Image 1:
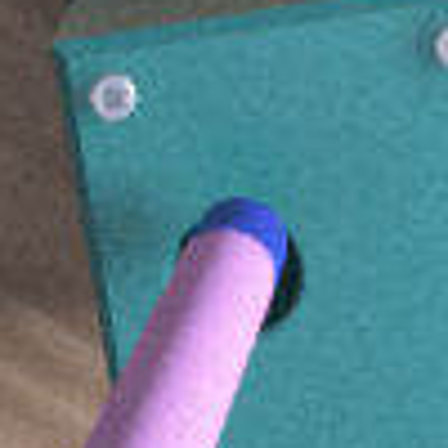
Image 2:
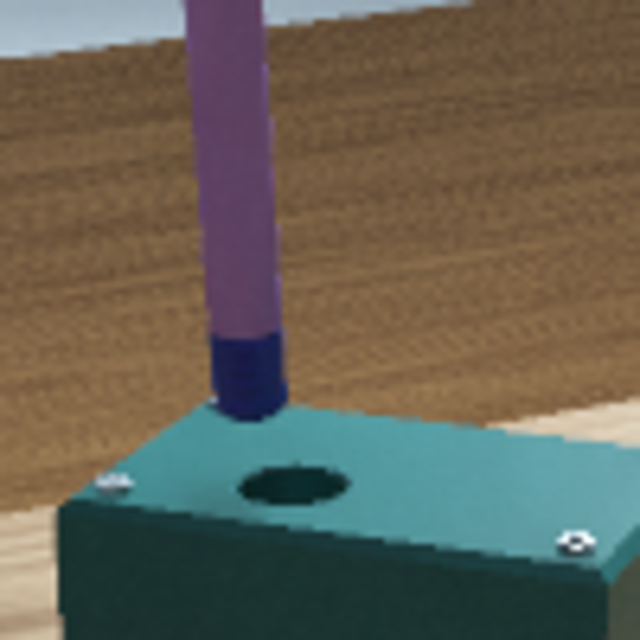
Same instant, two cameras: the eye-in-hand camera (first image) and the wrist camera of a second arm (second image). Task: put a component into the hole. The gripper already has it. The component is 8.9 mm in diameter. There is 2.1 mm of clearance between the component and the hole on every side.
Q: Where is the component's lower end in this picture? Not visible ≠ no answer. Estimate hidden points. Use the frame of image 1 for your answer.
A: x=241, y=240
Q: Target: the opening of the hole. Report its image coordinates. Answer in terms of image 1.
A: x=234, y=276
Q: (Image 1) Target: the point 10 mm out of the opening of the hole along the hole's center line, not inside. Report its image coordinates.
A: x=229, y=309
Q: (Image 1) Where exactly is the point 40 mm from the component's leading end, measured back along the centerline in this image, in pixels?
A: x=171, y=398
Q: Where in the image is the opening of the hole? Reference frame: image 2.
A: x=292, y=485
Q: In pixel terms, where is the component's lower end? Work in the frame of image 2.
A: x=251, y=410
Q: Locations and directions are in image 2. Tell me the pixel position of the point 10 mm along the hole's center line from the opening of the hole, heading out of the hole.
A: x=290, y=406
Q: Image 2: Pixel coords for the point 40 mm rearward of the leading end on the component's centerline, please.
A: x=229, y=87
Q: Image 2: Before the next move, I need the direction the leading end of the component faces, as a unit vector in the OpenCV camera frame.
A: [0.07, 0.86, 0.51]
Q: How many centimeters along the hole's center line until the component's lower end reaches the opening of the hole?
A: 0.8 cm
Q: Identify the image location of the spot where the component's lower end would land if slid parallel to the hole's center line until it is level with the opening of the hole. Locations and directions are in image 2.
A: x=252, y=474
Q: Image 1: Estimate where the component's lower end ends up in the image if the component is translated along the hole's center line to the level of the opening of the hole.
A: x=244, y=215
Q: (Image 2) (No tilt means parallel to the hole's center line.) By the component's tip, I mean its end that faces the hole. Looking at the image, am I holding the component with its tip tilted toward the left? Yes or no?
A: No
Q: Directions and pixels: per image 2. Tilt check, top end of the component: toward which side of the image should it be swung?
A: Right
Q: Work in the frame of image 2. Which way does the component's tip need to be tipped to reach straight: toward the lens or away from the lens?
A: Toward the lens, by 5°.
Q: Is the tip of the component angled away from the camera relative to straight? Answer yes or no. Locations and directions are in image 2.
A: yes
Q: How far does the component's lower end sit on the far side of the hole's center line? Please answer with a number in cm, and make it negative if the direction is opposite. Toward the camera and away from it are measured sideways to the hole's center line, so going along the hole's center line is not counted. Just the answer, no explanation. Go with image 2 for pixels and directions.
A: 0.4
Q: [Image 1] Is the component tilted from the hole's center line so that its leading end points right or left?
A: Right
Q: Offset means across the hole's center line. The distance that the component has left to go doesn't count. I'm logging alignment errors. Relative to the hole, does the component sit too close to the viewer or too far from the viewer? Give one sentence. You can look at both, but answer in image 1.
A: It sits too close to the viewer.
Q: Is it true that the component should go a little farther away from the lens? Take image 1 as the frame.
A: Yes
